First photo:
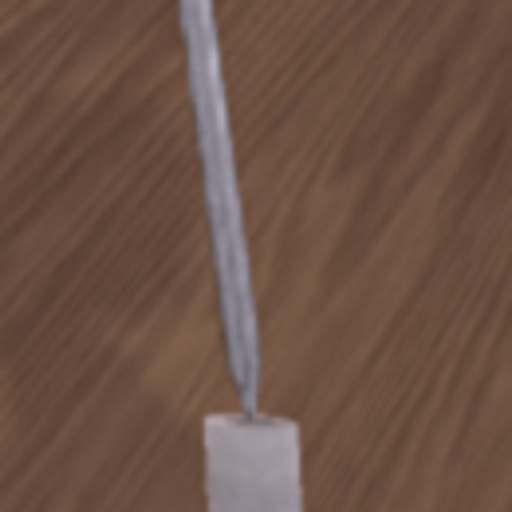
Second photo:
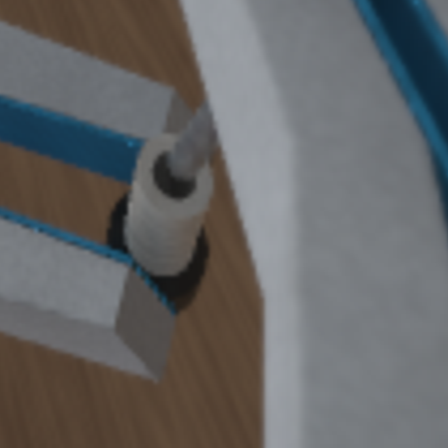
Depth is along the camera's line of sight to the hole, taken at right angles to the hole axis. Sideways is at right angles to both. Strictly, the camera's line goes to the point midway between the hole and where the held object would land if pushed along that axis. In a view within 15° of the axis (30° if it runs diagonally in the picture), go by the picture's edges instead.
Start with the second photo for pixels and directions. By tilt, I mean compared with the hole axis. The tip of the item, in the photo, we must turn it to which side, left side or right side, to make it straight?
right
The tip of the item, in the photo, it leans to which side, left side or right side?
left
